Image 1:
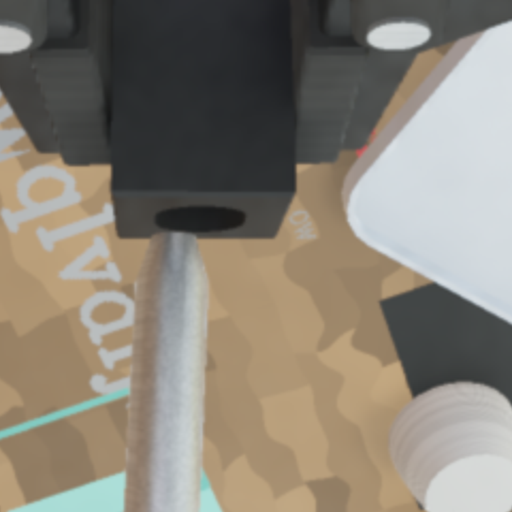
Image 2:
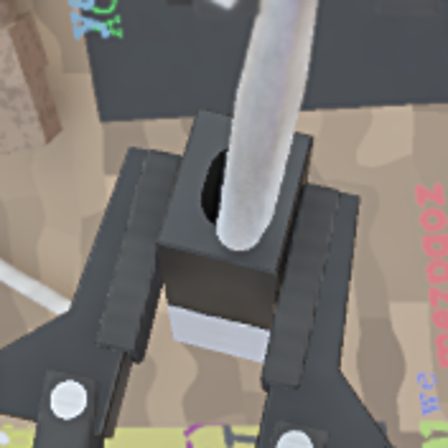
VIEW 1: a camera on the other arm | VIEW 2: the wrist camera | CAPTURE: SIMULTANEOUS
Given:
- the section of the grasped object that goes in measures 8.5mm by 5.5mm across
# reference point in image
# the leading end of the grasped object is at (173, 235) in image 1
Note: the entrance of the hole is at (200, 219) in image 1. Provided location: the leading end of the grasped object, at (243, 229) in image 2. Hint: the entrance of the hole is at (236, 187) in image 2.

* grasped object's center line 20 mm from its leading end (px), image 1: (162, 474)
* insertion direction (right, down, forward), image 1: [-0.01, -0.95, 0.31]
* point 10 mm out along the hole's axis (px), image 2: (236, 164)
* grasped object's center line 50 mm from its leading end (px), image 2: (276, 64)
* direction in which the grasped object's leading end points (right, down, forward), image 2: [-0.13, 0.52, 0.85]
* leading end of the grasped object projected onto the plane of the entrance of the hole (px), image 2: (243, 234)
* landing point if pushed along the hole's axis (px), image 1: (173, 205)
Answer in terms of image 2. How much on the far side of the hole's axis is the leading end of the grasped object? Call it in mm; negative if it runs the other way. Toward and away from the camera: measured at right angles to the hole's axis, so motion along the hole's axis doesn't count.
-6.2
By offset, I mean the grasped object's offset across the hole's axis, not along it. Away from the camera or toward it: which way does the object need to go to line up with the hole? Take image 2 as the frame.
away
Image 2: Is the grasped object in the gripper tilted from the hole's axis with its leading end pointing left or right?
left
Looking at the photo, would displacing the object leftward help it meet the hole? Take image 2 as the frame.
Yes
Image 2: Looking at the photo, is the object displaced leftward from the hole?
No
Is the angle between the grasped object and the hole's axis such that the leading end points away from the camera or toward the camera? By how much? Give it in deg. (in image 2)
toward, 4°
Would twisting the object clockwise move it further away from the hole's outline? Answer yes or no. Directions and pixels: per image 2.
Yes
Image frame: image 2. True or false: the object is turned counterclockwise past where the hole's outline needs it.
False
